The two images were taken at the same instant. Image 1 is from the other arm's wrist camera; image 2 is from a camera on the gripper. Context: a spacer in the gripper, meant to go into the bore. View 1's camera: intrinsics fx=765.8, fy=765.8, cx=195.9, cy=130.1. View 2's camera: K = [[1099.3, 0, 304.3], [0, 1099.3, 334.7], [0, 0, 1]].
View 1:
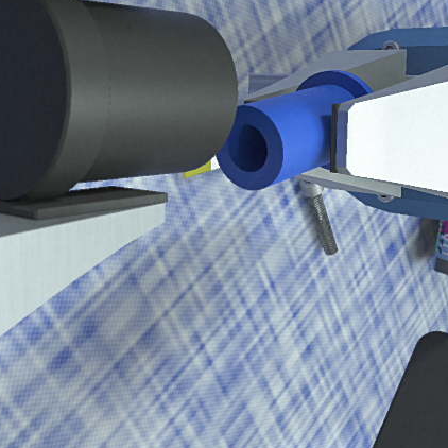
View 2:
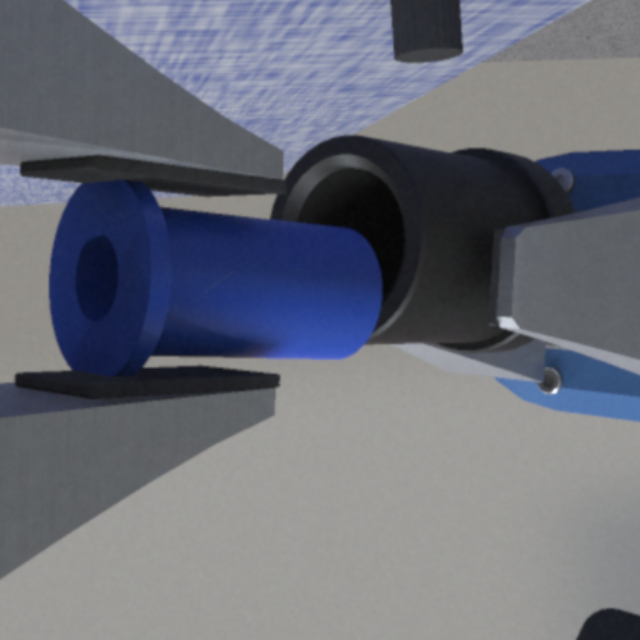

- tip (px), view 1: [247, 148]
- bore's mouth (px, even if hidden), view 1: [177, 92]
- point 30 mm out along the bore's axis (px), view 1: [287, 93]
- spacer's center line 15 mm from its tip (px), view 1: [297, 132]
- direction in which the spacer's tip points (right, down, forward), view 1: [-0.64, 0.17, -0.75]
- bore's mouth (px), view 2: [339, 240]
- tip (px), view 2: [336, 293]
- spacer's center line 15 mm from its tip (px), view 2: [221, 286]
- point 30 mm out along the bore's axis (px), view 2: [140, 224]
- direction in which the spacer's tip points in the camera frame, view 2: [0.77, 0.03, 0.63]
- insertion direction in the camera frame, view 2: [0.68, -0.01, 0.73]
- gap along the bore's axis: 1.0 cm
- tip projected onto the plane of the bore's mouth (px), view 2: [395, 295]
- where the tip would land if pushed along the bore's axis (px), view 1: [206, 151]
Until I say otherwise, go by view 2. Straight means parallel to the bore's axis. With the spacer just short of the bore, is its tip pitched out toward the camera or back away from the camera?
Out toward the camera
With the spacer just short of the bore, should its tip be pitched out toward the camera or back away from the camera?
Back away from the camera
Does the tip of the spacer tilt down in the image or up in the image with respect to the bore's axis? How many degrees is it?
1° down
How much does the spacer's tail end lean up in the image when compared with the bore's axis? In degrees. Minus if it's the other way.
1
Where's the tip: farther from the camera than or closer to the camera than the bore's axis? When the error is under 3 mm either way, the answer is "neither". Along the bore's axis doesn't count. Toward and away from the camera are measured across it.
closer
